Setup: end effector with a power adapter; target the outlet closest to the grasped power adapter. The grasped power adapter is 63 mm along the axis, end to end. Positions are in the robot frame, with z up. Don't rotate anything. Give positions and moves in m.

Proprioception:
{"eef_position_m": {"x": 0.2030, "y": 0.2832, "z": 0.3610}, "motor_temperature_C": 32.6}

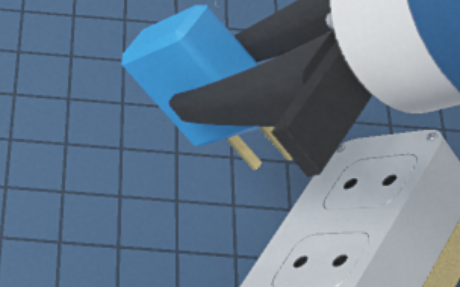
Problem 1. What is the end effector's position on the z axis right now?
0.3610
